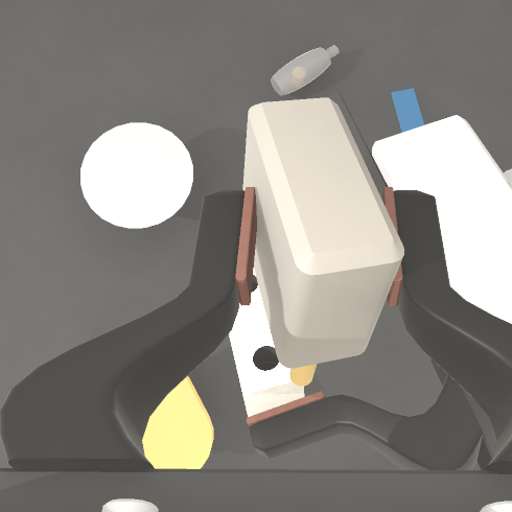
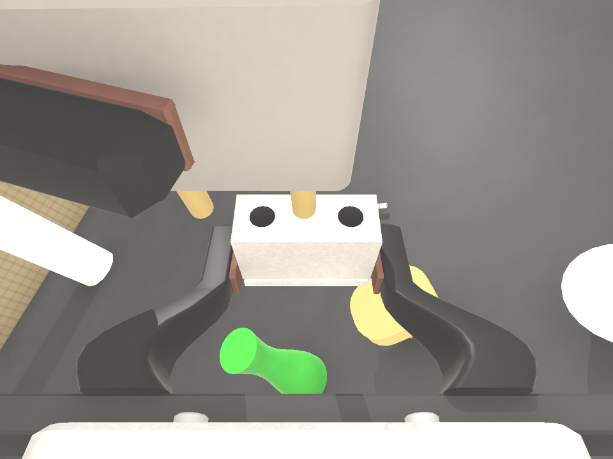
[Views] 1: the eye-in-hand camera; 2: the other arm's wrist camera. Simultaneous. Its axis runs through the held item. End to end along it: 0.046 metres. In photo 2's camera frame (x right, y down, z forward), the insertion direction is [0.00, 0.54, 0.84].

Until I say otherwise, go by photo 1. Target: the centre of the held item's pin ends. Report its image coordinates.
[288, 331]
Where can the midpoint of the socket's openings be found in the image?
[255, 318]
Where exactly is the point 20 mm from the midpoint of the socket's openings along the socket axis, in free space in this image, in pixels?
[248, 266]
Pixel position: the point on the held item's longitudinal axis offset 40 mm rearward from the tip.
[316, 194]
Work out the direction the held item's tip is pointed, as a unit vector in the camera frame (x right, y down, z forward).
[-0.13, 0.66, 0.74]
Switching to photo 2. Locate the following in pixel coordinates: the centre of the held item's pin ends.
[253, 209]
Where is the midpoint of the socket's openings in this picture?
[306, 216]
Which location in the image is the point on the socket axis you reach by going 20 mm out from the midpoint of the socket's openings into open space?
[306, 149]
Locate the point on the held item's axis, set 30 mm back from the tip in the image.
[213, 85]
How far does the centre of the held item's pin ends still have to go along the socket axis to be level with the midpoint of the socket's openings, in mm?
9.3 mm
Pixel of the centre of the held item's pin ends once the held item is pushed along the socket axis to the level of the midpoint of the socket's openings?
[258, 235]
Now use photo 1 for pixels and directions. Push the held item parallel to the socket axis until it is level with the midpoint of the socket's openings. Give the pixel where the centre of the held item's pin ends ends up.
[289, 353]
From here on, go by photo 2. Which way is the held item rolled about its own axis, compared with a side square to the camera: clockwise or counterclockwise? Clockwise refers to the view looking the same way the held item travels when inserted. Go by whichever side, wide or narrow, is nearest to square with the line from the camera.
Clockwise
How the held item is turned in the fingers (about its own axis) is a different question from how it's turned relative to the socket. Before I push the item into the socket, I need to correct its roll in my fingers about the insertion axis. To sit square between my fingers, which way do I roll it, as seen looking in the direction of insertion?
Clockwise
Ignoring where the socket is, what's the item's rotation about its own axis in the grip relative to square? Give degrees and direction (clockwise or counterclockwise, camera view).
16.3° counterclockwise
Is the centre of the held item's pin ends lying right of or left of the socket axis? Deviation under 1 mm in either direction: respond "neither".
Left
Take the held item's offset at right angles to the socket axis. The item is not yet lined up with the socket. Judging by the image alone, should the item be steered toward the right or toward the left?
Toward the right
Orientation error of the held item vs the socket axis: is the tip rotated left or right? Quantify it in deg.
Right, 2.0 degrees
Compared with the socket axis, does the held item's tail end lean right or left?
Left
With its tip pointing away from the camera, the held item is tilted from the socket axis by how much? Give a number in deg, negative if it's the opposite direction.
7.5
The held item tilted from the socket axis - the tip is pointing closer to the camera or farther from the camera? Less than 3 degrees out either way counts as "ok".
Farther
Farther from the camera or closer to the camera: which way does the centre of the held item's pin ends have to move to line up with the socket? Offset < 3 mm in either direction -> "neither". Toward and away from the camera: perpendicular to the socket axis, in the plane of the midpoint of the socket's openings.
Farther
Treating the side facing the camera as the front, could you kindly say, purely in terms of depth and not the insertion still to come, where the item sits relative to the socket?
In front of it
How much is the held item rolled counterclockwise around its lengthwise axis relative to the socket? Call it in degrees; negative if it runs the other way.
-0.9
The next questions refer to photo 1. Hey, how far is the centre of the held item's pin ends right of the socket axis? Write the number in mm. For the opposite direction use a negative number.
6.3
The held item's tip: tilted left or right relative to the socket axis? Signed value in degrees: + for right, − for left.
-7.8
